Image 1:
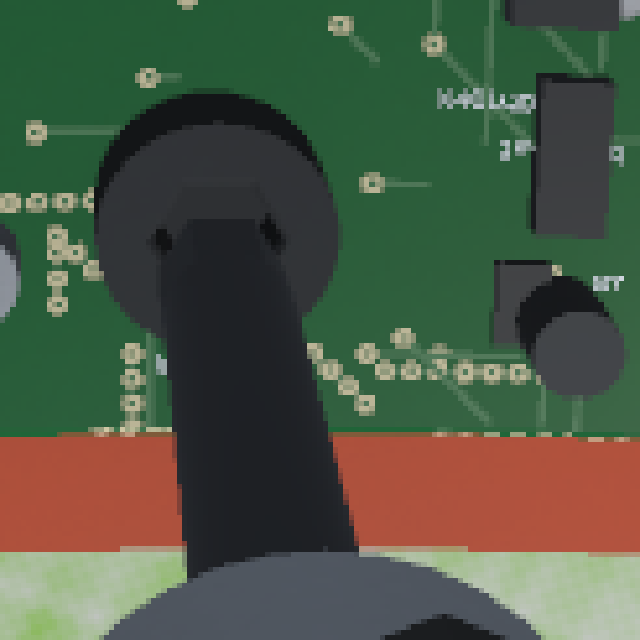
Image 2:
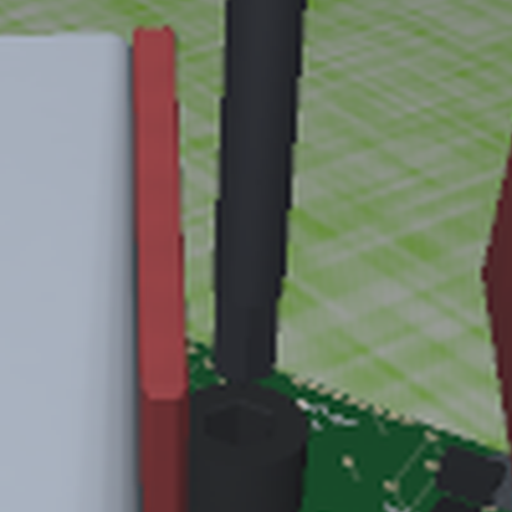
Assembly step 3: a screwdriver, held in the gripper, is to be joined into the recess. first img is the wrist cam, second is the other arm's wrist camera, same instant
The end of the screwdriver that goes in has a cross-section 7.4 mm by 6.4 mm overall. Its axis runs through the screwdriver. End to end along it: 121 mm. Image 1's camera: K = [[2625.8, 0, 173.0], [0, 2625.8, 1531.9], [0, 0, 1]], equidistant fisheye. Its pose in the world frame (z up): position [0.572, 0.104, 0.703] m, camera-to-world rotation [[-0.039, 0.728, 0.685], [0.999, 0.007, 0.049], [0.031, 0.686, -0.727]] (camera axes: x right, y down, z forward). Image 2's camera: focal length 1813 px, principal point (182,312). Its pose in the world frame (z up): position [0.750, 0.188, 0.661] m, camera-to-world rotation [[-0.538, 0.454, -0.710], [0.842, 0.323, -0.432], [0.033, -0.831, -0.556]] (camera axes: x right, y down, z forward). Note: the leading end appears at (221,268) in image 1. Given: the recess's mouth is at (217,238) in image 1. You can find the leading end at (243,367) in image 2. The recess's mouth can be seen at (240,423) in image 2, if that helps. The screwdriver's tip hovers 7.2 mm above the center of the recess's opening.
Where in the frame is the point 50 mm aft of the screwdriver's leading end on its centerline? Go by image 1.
(277,590)

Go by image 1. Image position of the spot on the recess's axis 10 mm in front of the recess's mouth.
(225,282)

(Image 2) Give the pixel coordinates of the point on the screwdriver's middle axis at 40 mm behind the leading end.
(265,16)

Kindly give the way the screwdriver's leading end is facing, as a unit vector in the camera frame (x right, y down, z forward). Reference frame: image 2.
[-0.03, 0.83, 0.56]

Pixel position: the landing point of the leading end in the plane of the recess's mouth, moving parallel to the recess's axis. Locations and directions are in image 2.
(239,422)

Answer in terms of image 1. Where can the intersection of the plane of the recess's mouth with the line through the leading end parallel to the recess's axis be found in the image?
(215,237)

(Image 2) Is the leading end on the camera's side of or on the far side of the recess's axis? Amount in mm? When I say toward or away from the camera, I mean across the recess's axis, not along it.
0 mm
